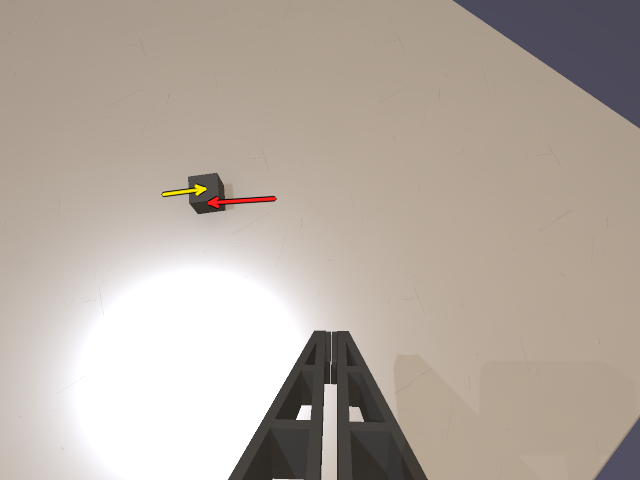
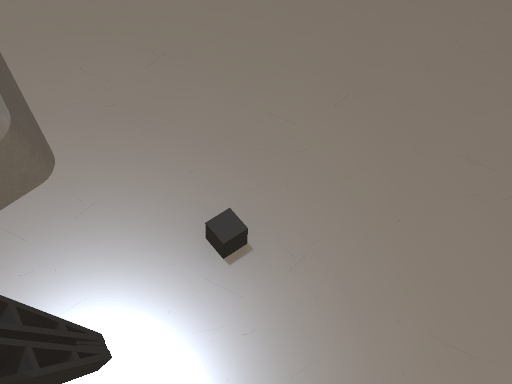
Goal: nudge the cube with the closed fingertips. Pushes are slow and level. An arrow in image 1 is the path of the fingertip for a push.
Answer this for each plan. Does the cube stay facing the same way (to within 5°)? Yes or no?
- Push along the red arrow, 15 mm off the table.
No
